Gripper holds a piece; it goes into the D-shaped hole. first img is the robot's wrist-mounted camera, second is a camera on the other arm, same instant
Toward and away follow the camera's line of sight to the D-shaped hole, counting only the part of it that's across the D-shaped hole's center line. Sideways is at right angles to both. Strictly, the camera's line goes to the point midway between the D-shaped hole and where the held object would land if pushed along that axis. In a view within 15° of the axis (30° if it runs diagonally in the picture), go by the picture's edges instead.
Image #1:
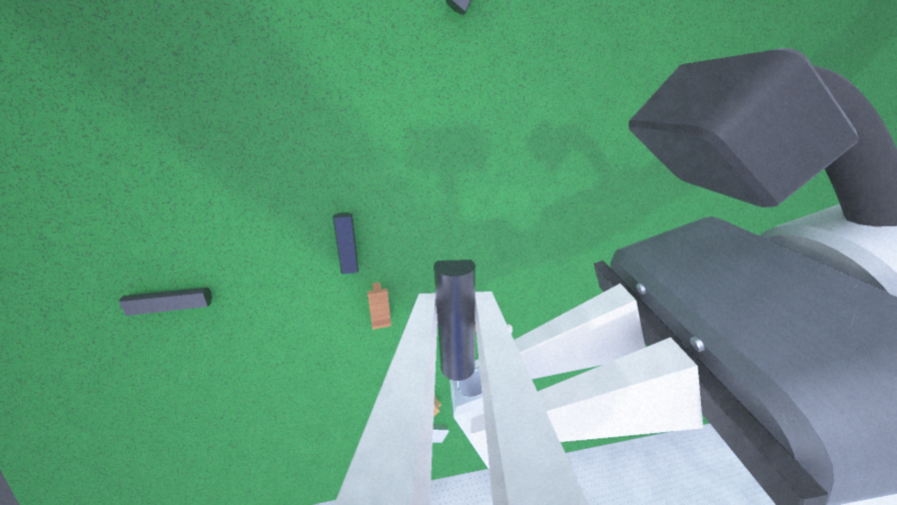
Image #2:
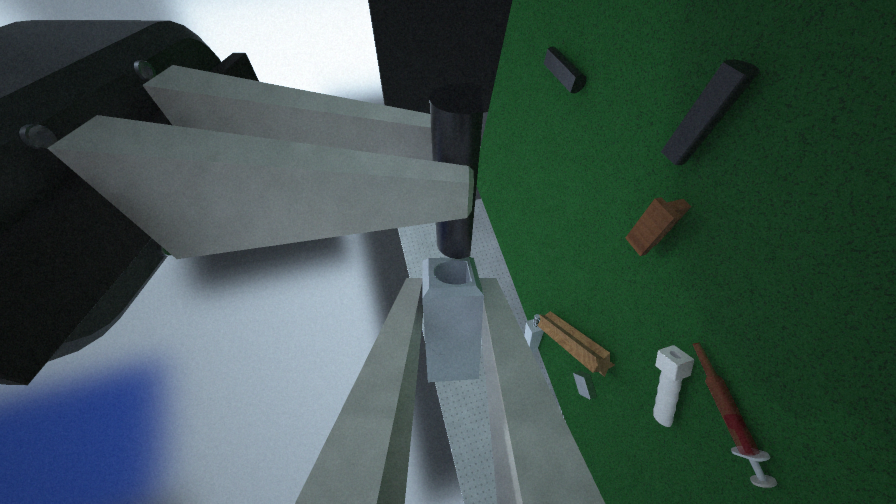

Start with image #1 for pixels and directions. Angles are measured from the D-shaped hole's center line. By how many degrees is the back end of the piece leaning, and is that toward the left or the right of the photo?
20°, toward the right.
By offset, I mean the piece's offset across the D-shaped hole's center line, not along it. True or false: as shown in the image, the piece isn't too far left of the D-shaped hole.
False
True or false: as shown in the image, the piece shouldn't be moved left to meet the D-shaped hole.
True
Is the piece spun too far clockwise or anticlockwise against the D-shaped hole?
clockwise
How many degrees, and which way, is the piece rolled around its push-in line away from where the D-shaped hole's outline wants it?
5° clockwise.
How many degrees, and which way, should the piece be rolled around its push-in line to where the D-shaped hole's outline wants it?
5° counterclockwise.
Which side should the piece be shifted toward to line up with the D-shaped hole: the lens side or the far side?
the lens side
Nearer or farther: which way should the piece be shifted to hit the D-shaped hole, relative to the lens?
Nearer
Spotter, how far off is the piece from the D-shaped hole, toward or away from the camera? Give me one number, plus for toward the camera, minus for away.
-2.1 mm
